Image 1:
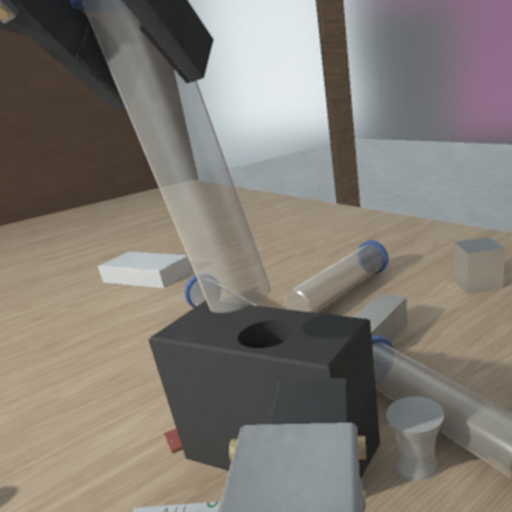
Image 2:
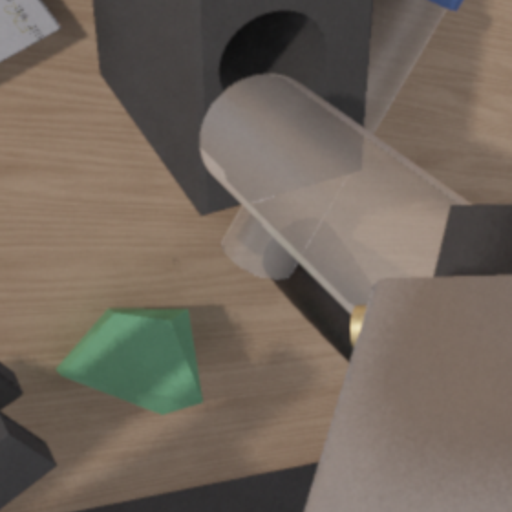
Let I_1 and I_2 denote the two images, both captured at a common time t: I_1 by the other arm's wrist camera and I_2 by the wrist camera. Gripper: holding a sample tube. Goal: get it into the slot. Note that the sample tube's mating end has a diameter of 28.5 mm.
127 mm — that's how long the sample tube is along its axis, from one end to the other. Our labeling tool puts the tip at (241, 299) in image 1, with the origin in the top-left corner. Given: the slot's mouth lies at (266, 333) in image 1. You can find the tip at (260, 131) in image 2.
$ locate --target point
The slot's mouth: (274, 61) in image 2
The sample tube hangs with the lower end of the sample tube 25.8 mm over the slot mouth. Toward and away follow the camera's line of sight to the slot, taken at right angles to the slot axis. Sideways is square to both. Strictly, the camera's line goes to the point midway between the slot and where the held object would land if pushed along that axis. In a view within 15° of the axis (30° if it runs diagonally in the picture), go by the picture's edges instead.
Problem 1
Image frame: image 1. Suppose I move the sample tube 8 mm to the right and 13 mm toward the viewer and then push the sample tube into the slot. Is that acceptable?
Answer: No. That move goes the wrong way. Tilt the sample tube's rear end 9° to the right and 6° toward the viewer, pivoting on its tip. Shift the sample tube 8 mm to the right and 13 mm away from the viewer. Then slide it straight in.
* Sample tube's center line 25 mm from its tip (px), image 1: (221, 247)
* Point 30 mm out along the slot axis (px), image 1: (256, 277)
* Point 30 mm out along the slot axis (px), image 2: (330, 120)
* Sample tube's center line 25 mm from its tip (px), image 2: (309, 172)
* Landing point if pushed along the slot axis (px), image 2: (215, 78)
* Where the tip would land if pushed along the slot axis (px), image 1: (252, 349)
